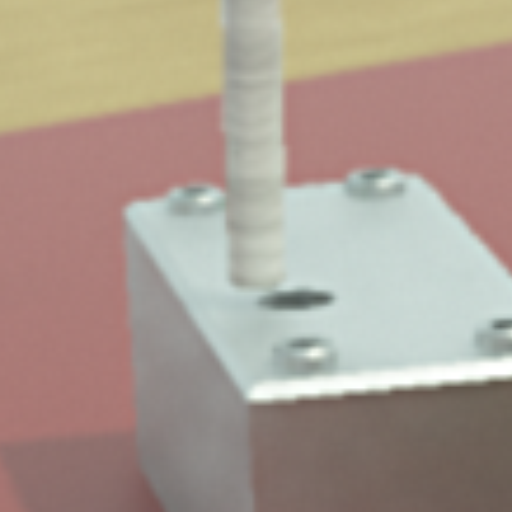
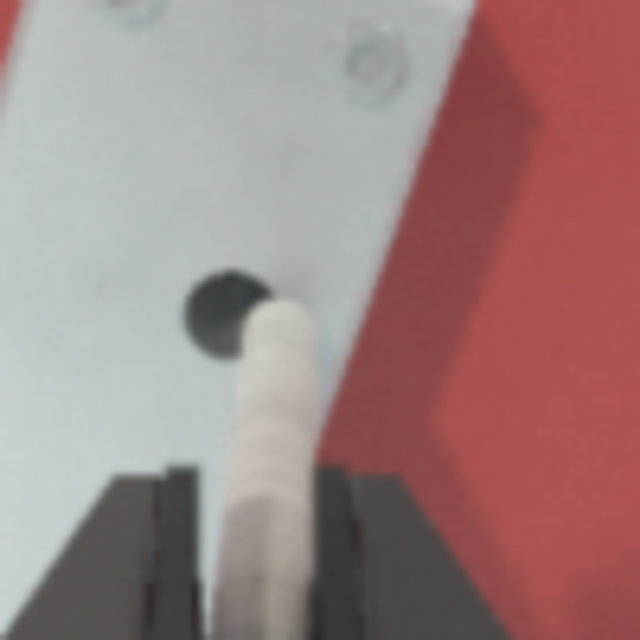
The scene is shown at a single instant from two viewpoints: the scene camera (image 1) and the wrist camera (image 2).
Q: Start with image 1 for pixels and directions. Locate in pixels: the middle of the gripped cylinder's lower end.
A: [256, 286]

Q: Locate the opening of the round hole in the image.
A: [296, 300]

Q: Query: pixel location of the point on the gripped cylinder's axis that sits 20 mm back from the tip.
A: [251, 38]

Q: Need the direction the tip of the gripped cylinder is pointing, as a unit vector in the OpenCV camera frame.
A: [0.03, 0.95, 0.32]

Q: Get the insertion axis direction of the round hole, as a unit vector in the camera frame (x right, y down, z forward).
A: [0.06, 0.94, 0.34]

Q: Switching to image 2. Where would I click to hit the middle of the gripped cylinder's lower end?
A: [281, 331]

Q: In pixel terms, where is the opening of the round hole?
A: [230, 316]

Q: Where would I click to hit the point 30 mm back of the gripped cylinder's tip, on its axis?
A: [266, 531]

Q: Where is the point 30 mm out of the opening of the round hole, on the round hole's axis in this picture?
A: [222, 508]

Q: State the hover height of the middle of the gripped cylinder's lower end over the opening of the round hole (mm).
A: 1.5 mm

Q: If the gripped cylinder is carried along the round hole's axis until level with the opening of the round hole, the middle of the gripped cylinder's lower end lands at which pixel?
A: [281, 323]

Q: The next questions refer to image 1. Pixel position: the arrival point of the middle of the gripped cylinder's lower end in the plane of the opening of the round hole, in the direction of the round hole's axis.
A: [257, 305]

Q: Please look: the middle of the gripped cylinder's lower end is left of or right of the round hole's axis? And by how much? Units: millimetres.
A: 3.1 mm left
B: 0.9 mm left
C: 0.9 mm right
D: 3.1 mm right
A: A

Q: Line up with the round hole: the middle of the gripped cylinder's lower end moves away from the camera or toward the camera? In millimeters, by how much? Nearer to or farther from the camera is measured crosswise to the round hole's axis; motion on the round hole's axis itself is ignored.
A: away, 1.1 mm

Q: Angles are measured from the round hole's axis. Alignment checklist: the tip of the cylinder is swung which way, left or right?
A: left

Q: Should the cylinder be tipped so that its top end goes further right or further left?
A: left
